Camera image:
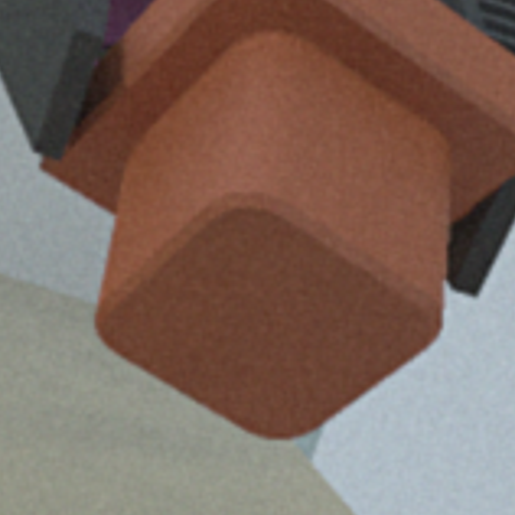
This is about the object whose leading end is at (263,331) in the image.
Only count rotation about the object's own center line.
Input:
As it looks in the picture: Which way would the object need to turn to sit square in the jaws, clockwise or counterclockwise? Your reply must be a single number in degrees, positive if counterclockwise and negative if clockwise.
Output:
+18
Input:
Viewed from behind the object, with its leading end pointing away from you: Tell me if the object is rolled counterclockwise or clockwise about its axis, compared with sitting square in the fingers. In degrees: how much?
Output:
Counterclockwise, 18 degrees
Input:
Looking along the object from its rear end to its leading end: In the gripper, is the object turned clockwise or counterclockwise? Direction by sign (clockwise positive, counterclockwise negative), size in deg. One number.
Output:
-18
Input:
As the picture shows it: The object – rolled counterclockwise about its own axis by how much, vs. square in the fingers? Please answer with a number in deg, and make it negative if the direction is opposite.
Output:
-18
